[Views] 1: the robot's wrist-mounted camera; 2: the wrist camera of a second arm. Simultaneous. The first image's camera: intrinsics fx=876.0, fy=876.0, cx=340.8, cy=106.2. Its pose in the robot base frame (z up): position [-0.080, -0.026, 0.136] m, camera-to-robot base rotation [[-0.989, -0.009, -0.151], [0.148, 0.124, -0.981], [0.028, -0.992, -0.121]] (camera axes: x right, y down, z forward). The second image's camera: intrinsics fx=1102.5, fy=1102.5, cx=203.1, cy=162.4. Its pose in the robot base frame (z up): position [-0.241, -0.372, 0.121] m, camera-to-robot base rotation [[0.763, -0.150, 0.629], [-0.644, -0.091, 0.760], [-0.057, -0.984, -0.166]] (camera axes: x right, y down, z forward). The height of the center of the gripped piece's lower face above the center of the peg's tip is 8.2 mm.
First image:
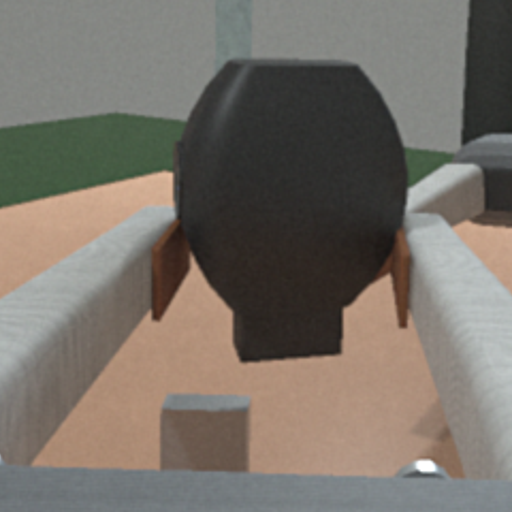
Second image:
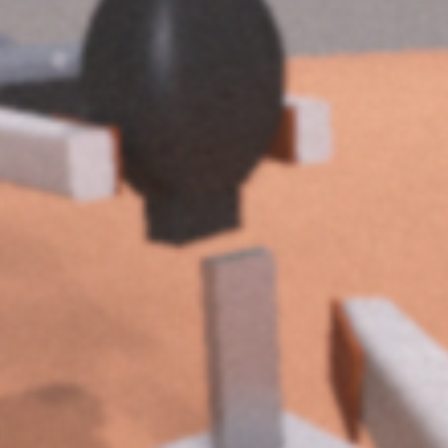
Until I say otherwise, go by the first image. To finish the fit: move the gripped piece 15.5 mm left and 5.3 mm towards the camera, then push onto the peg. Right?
No. Twist the gripped piece 16° clockwise, as seen from its upper end. Then make that move, and slide it straight on.
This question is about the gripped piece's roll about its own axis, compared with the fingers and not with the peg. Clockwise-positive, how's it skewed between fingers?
-16°
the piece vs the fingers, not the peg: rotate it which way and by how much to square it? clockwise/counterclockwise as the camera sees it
clockwise, 16°
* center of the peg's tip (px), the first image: (206, 402)
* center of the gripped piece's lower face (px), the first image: (286, 349)
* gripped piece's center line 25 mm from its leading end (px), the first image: (289, 226)
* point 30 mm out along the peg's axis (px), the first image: (207, 250)
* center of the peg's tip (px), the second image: (237, 254)
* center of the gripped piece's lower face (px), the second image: (195, 235)
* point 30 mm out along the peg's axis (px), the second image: (230, 124)
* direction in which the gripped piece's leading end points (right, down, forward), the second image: [0.06, 0.98, 0.17]
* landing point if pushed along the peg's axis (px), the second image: (197, 272)
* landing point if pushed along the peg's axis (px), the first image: (286, 388)
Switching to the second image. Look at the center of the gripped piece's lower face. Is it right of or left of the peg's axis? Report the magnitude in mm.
left, 9.2 mm
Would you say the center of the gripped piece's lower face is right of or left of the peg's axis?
left
